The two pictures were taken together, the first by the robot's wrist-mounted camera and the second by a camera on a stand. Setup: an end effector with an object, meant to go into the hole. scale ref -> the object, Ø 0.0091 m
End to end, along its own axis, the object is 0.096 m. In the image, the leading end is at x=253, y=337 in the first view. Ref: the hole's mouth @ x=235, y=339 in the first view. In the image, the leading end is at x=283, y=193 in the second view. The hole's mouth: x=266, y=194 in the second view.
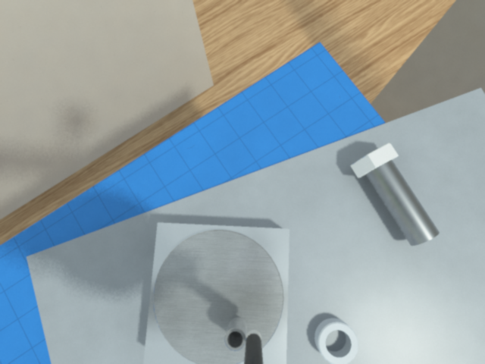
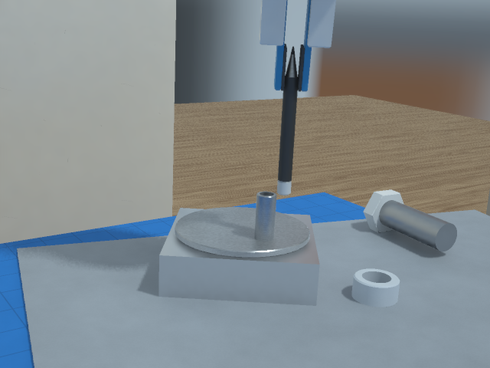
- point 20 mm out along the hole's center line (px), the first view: x=233, y=349
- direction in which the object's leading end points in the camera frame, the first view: [0.03, 0.19, 0.98]
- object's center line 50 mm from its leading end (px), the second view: x=288, y=119
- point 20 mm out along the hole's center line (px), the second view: x=268, y=164
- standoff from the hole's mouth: 0.2 mm
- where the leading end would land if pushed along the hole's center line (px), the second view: x=283, y=194
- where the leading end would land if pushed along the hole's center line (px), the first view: x=253, y=337

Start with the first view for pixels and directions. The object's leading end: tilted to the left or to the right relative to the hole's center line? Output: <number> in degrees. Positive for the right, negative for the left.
0

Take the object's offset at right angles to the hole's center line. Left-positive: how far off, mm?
-11.3 mm

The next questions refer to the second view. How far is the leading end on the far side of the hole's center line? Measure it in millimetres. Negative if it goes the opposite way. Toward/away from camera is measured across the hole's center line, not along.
2.3

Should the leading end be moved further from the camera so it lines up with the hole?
no

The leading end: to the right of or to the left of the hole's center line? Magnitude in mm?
right, 11.2 mm

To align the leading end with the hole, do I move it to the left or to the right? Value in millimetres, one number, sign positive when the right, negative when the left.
-11.2
